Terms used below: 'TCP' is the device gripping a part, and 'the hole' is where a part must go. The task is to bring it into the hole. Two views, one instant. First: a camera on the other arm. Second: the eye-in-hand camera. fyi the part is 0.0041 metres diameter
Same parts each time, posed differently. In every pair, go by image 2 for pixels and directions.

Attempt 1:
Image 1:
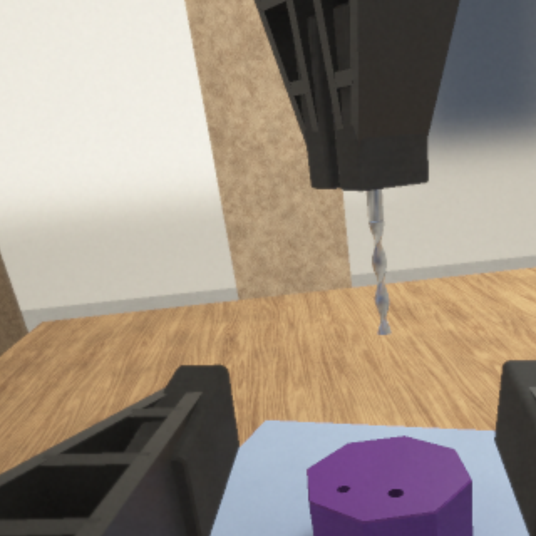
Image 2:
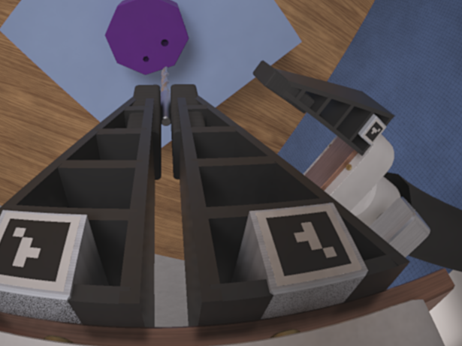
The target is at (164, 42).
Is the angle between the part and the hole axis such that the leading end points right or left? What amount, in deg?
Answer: 0°
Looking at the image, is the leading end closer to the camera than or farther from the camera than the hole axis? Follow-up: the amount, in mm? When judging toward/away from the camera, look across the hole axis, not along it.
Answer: 0.0 mm
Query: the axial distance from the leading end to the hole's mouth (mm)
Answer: 52.8

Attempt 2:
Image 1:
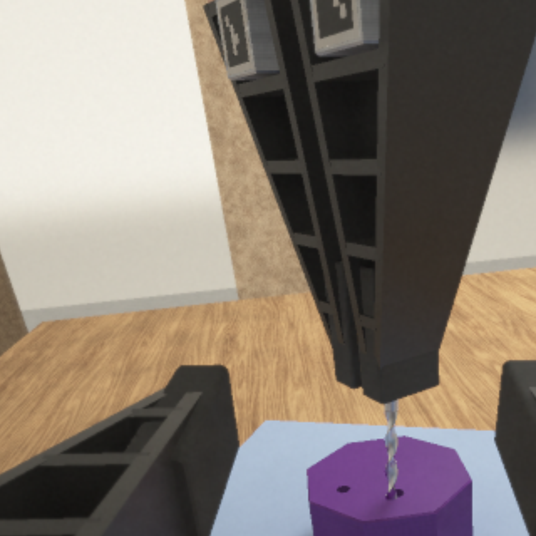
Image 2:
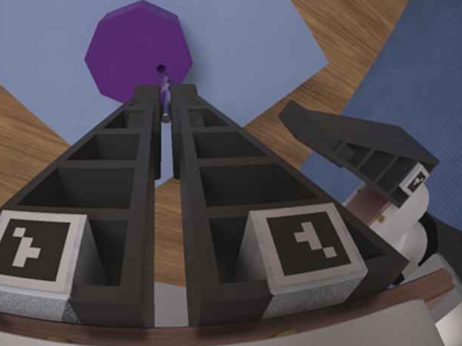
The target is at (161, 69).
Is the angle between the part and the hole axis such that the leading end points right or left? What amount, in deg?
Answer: 0°
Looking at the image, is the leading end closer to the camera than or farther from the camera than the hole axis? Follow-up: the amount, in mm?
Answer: 3.1 mm farther
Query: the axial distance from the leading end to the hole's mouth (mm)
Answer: 0.3

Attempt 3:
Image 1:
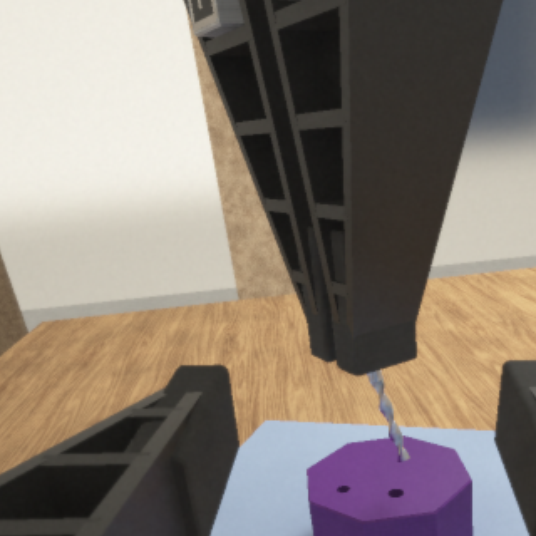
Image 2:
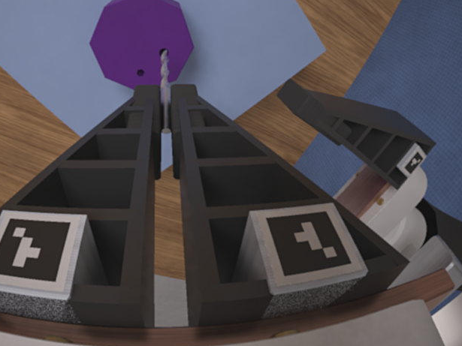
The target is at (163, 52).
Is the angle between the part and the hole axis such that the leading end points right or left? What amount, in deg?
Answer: 0°
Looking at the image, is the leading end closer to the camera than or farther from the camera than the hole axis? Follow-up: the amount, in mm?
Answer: 3.6 mm closer
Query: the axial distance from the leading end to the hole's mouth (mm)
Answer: 11.3

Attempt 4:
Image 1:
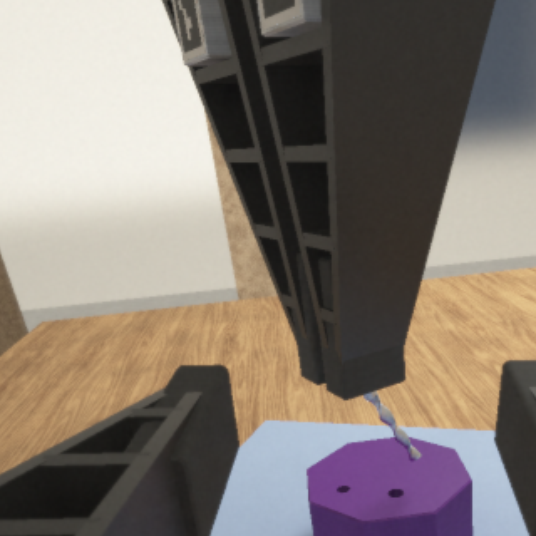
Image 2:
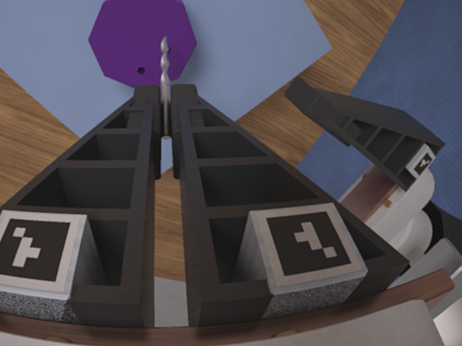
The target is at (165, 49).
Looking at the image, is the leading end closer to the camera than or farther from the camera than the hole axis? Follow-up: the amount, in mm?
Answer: 8.9 mm closer
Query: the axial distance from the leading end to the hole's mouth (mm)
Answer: 9.4

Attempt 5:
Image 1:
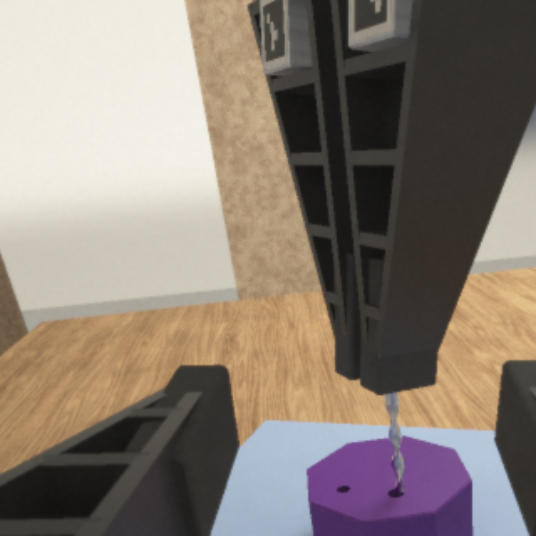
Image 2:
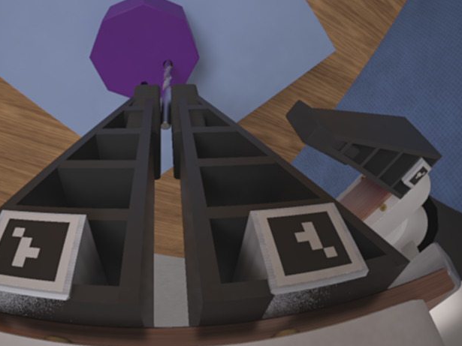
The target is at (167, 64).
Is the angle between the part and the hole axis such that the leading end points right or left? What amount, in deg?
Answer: 2° right
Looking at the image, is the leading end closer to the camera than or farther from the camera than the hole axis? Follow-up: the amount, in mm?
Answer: 1.6 mm closer
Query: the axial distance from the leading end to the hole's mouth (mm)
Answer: 0.2

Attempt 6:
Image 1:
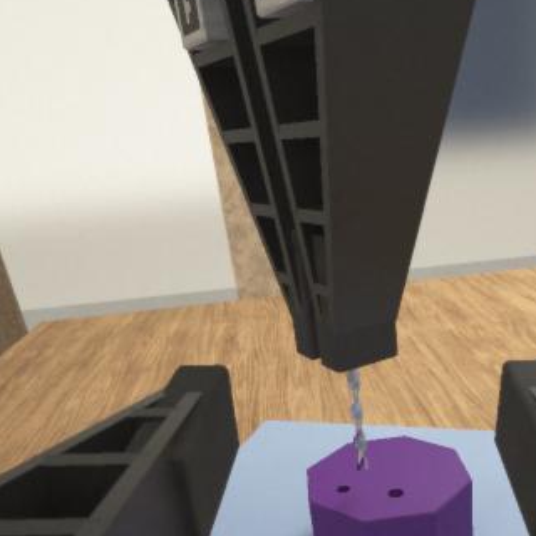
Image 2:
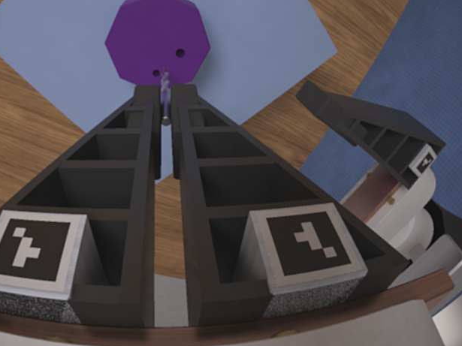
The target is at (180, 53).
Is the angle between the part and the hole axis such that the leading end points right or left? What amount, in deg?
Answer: 0°
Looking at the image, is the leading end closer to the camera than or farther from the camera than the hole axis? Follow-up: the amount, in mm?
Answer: 5.9 mm farther
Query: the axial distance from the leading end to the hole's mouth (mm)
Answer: 8.0
